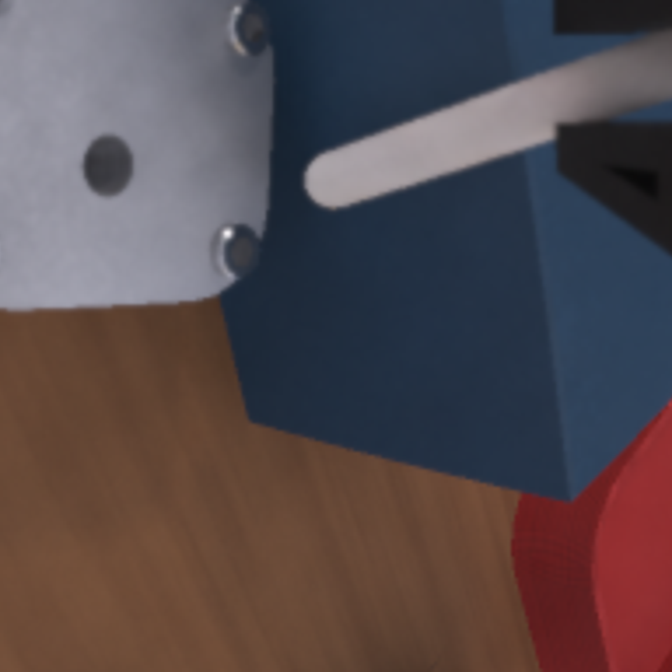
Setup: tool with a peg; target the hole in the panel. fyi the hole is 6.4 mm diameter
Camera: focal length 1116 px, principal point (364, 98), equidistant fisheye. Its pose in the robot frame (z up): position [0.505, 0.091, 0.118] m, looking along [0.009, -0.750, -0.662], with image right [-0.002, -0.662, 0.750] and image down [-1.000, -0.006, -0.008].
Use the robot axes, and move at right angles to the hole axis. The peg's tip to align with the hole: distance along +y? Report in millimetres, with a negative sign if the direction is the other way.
24.5

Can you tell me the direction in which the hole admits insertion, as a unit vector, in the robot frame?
[0.00, 0.00, -1.00]

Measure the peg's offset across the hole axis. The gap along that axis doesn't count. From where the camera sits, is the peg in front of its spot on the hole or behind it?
behind

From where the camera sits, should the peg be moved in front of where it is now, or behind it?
in front

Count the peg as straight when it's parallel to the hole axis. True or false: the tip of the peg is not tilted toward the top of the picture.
True

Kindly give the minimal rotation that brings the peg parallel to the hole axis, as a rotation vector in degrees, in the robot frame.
[-1, -16, 0]

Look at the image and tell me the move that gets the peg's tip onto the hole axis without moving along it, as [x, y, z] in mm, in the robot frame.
[3.0, 24.5, 0.0]
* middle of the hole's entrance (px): (108, 165)
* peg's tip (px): (314, 186)
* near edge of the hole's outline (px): (83, 163)
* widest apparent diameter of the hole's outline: 63 px
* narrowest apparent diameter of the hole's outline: 50 px
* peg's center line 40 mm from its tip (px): (618, 81)
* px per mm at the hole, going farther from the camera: 7.9
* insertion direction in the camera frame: [-0.75, 0.01, 0.66]
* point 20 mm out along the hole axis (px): (240, 174)
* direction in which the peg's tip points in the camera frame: [-0.73, 0.29, 0.62]

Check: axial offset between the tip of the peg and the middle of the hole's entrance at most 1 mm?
no
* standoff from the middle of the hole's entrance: 5.5 mm
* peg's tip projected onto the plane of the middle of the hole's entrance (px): (280, 184)
